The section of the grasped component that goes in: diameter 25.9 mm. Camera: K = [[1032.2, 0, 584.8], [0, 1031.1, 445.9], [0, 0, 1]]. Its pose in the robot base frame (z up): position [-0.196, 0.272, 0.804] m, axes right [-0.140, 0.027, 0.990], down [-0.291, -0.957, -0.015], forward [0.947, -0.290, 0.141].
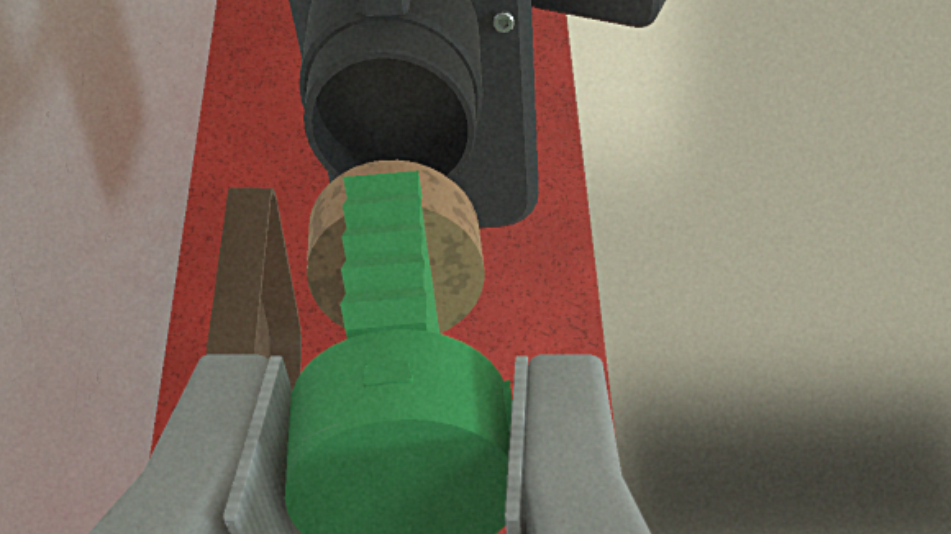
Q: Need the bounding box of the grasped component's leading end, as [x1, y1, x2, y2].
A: [313, 160, 474, 289]
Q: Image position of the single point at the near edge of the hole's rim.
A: [393, 58]
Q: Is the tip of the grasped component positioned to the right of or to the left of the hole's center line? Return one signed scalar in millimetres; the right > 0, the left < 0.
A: 1.3
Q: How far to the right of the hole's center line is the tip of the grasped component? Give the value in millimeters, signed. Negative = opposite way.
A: 1.3
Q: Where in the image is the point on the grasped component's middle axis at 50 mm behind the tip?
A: [404, 472]
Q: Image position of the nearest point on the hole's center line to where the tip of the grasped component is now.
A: [386, 238]
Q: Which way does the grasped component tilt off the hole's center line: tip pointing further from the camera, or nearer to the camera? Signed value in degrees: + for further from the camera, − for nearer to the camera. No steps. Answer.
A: 2
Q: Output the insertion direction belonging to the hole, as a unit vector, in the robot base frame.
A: [0.84, 0.54, 0.01]
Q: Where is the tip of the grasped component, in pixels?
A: [395, 228]
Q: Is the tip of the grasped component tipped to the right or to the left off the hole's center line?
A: left
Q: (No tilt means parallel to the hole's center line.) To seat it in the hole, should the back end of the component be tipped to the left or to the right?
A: left
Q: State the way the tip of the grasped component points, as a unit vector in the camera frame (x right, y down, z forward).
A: [-0.14, -0.74, 0.65]
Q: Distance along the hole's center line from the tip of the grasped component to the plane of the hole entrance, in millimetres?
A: 30.1 mm
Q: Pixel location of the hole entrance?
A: [390, 129]
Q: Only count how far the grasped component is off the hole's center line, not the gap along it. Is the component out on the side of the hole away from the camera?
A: No
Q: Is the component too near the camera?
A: Yes
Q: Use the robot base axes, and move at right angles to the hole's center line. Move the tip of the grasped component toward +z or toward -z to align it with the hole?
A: -z
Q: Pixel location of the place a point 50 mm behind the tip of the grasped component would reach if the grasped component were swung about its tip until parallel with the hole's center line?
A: [386, 480]
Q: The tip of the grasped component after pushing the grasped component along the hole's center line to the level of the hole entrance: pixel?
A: [398, 120]
